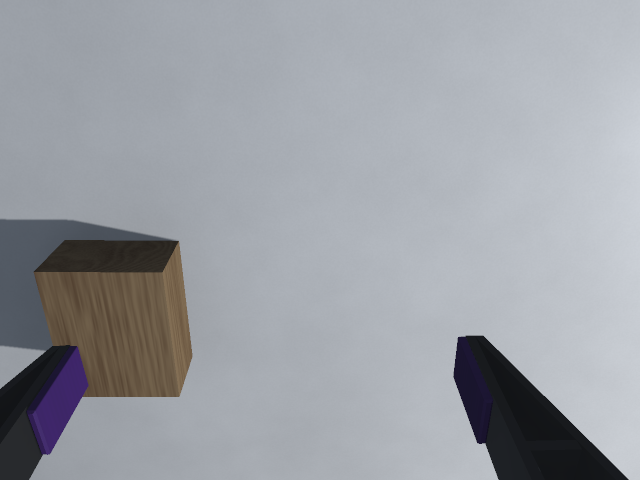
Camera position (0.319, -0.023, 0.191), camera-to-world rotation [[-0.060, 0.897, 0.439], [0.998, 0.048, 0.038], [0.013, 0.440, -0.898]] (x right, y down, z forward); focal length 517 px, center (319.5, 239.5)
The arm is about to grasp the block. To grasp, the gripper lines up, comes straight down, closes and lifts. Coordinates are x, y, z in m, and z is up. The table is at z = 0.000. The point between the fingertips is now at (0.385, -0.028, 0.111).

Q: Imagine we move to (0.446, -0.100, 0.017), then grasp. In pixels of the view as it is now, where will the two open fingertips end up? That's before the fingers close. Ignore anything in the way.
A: (16, 326) and (194, 322)

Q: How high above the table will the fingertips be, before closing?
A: 0.017 m

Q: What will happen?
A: It's held firmly, and lifts cleanly.

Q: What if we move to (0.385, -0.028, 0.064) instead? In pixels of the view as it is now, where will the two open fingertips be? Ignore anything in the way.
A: (150, 252) and (411, 246)

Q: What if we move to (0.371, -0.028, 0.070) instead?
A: (139, 216) and (425, 209)
